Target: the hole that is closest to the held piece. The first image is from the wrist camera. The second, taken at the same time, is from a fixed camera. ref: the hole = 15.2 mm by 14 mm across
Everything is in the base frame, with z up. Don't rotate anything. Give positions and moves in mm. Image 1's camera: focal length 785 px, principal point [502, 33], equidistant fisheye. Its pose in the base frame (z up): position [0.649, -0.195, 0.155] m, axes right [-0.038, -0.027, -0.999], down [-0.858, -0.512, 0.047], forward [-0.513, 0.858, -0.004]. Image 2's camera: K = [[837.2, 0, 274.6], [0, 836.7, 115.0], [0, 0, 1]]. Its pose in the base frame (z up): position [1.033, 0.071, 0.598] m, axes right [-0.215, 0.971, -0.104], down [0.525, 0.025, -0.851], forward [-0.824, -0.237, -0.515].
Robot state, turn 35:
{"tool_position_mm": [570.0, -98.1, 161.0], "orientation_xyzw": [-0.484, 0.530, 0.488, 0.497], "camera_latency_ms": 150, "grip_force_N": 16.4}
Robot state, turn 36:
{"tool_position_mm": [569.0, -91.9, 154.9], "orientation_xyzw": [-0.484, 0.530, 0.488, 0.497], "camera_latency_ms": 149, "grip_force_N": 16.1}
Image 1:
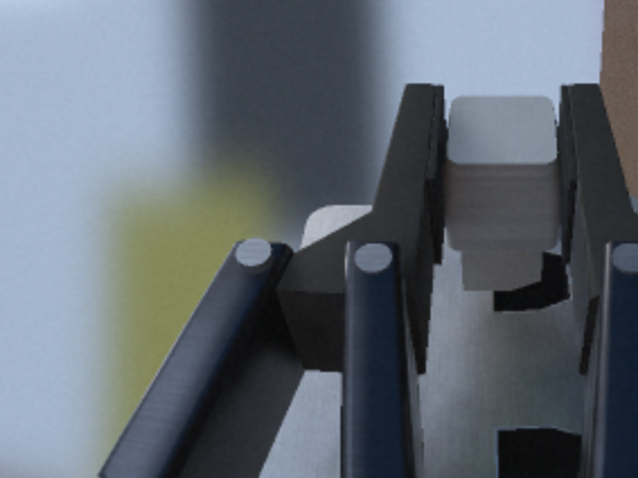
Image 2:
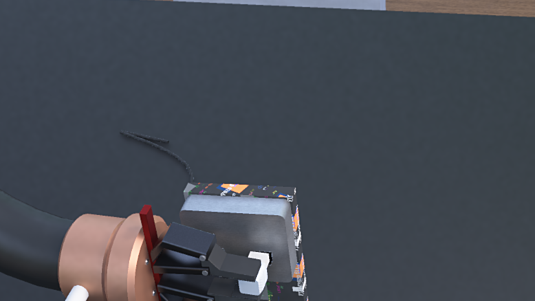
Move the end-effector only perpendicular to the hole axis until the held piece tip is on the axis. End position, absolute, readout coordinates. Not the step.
[569.0, -91.5, 149.9]
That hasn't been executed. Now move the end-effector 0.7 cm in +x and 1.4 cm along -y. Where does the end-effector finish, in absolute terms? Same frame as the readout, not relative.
[576.0, -105.9, 154.9]
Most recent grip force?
16.1 N
